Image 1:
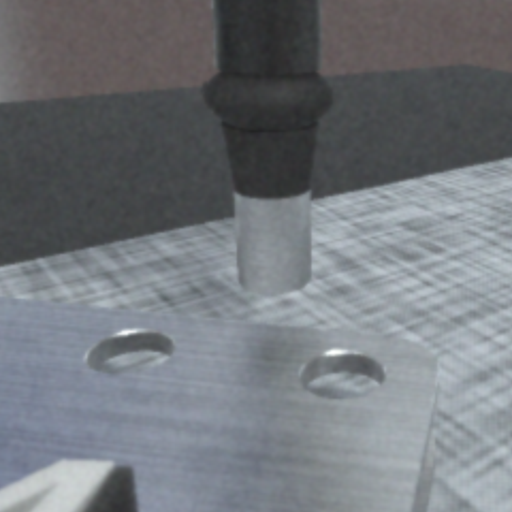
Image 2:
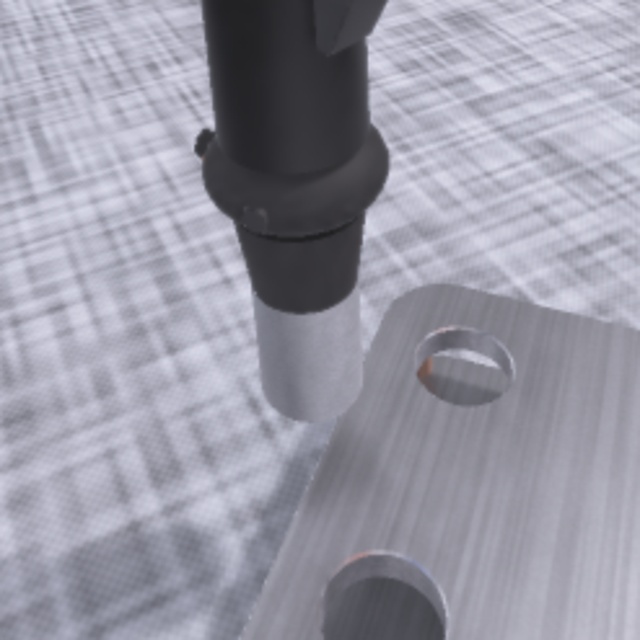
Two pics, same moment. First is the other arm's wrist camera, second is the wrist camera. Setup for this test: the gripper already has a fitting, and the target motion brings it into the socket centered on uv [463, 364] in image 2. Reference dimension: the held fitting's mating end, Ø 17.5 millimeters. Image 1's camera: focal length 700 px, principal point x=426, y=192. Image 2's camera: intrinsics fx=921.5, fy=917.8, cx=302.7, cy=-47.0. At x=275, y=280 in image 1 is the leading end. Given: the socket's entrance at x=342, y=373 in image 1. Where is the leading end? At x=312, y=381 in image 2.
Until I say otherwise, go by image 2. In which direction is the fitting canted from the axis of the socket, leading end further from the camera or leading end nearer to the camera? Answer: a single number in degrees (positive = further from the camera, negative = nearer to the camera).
0.0

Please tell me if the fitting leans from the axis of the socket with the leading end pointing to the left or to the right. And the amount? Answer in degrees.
1.1 degrees right

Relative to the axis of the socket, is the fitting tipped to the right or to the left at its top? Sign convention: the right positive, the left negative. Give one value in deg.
-1.1

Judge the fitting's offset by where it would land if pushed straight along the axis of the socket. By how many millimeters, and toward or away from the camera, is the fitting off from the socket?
14 mm toward the camera.
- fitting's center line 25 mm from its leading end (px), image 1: x=272, y=180
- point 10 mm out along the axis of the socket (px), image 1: x=342, y=332
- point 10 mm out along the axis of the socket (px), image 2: x=464, y=323
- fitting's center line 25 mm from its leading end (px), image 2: x=303, y=265
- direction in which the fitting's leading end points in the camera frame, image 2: [0.06, 0.92, 0.38]
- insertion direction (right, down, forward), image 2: [0.04, 0.92, 0.38]
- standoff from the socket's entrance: 10 mm
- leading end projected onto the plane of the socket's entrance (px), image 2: x=314, y=424
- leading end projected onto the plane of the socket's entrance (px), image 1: x=276, y=317

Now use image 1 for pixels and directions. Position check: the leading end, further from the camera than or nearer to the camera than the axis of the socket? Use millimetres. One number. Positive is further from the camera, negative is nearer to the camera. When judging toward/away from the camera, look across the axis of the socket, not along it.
27
